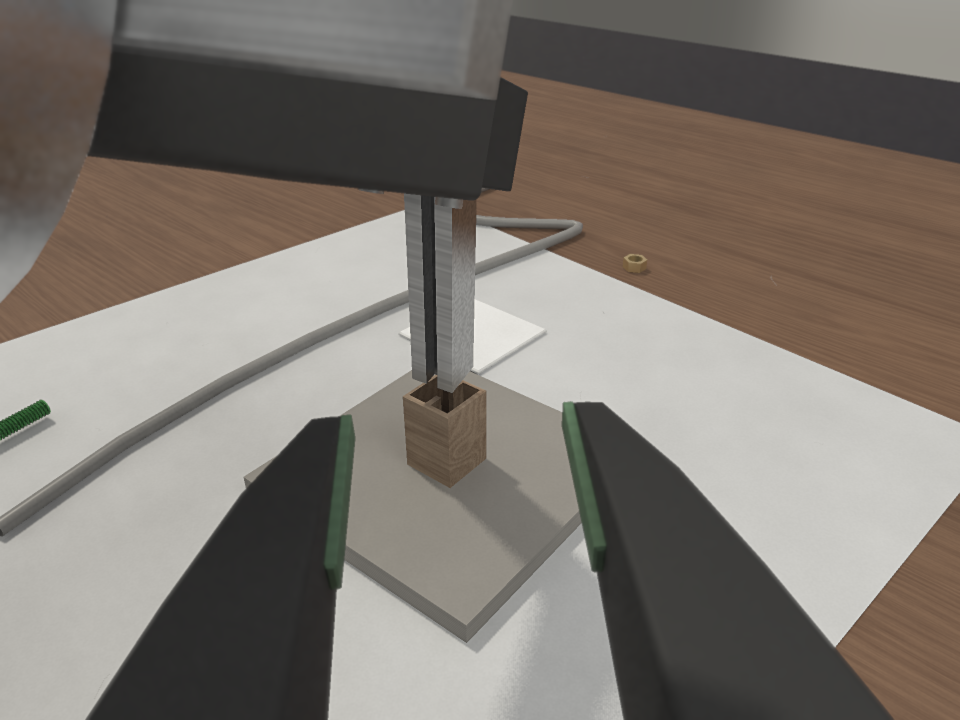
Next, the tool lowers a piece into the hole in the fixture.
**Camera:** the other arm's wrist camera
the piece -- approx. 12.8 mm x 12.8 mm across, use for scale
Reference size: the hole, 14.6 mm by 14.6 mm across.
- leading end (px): (443, 372)
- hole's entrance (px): (444, 392)
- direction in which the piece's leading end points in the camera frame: [-0.02, 0.77, 0.64]
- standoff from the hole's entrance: 7.3 mm
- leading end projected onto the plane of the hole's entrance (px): (443, 393)
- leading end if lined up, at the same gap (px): (444, 371)
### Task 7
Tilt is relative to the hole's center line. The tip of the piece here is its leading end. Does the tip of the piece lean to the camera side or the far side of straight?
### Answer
It leans to the far side, by 7°.
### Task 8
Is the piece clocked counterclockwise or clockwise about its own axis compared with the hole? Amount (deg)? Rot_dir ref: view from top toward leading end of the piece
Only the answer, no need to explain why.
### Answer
counterclockwise, 12°
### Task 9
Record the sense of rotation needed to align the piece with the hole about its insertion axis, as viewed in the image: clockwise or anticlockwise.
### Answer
clockwise
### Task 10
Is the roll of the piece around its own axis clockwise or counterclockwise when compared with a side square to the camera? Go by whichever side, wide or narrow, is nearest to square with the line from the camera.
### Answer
clockwise
